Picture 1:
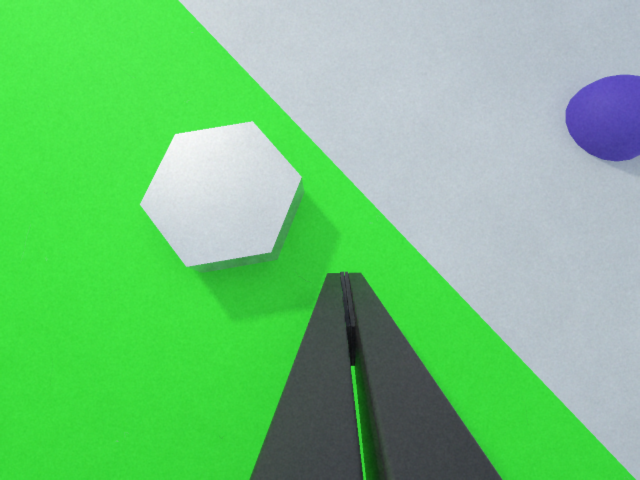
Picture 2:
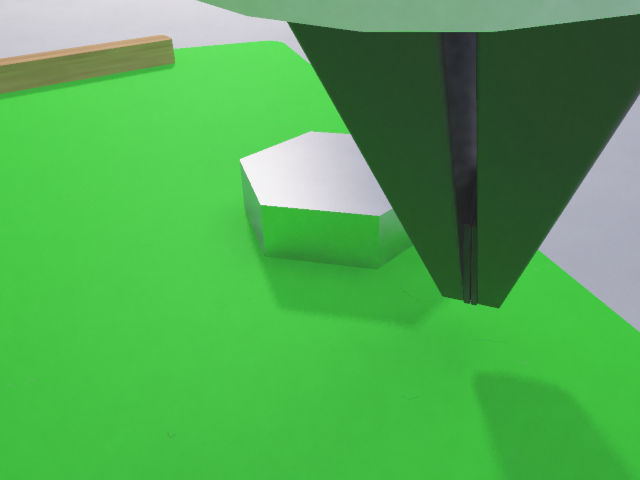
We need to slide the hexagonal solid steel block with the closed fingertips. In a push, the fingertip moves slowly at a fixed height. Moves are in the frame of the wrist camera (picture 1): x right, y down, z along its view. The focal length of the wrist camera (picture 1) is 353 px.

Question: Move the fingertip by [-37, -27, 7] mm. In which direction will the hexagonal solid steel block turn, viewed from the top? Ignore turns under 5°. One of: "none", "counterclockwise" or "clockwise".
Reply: none

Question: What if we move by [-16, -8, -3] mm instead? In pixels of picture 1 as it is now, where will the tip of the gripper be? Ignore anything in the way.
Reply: [307, 270]

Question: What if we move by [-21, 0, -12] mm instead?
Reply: [293, 291]
